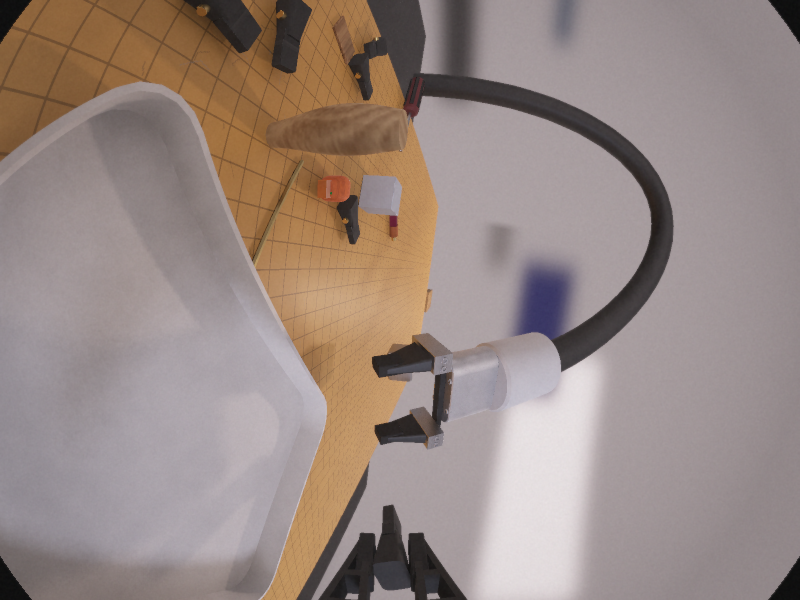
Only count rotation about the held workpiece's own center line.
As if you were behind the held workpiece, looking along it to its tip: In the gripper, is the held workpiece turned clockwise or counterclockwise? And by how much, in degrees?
Counterclockwise, 14.9°
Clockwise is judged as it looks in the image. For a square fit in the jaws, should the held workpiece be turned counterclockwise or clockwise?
Clockwise
